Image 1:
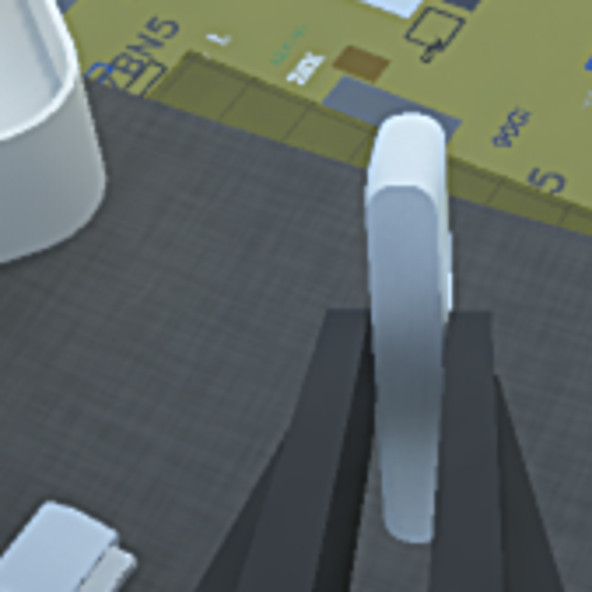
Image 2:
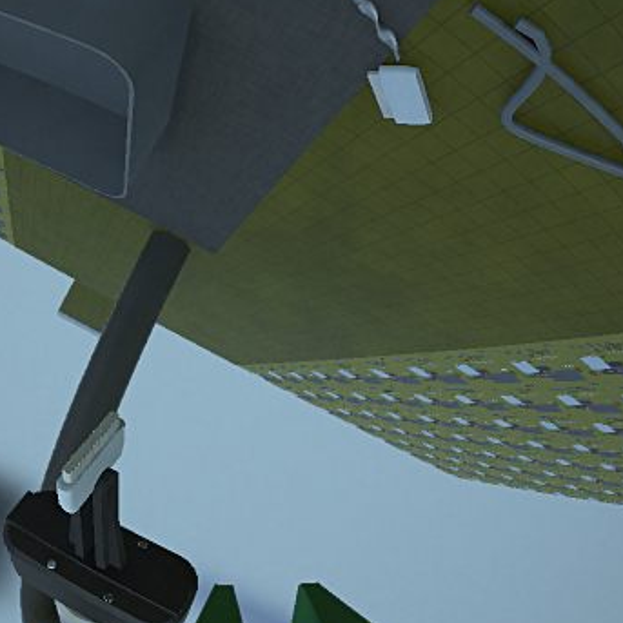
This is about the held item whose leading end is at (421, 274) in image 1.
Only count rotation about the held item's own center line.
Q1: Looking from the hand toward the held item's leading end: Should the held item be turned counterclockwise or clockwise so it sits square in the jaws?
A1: clockwise
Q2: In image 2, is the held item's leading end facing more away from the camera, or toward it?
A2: toward
